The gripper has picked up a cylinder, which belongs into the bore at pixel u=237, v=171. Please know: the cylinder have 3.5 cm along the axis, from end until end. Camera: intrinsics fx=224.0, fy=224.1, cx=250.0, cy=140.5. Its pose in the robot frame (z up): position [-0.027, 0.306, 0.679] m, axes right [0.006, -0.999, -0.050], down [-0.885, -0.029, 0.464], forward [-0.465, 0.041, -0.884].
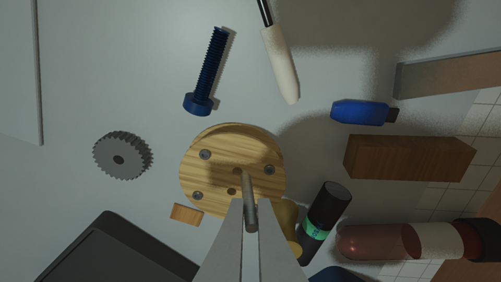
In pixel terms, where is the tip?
[245, 173]

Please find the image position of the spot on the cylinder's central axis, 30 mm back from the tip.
[250, 217]

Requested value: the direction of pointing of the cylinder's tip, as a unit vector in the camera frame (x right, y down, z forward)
[-0.10, -0.49, 0.87]

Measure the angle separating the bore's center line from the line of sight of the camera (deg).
36°

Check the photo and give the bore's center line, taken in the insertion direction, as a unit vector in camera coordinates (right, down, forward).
[0.05, -0.46, 0.88]

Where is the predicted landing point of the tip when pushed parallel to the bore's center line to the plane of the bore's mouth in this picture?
[246, 165]

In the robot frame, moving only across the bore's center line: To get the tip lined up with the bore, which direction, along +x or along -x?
-x

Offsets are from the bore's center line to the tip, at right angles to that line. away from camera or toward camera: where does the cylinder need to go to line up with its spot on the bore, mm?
away from camera, 5 mm

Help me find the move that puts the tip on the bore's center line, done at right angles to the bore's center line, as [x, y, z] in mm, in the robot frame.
[-4.3, 4.9, 0.0]

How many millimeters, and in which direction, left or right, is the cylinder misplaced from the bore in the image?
4 mm, right

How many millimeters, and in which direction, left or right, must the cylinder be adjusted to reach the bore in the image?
4 mm, left

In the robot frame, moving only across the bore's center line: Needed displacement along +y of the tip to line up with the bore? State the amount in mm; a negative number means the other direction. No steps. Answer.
5

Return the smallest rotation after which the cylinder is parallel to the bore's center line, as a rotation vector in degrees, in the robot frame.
[-9, 2, 0]

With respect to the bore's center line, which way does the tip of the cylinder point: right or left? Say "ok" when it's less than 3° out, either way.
left

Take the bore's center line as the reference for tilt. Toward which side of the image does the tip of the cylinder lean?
Left

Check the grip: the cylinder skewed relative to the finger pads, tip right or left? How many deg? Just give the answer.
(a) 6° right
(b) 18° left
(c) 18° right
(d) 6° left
d

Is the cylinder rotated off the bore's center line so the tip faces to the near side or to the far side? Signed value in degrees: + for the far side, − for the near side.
0
